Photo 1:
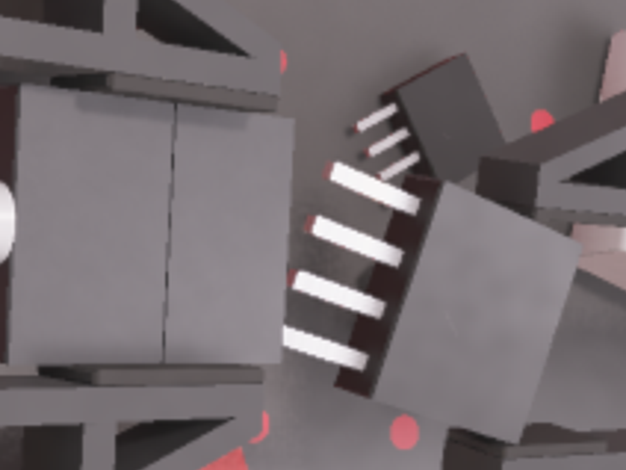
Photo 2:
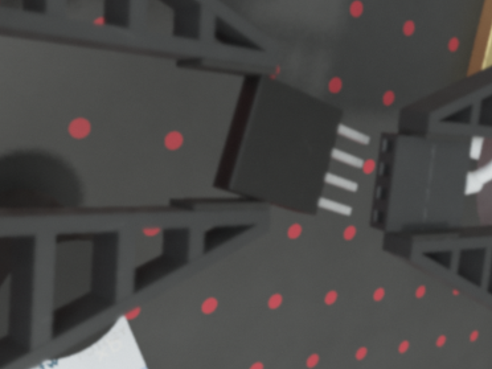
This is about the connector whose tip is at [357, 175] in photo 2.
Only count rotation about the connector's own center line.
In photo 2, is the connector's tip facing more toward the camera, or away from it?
away
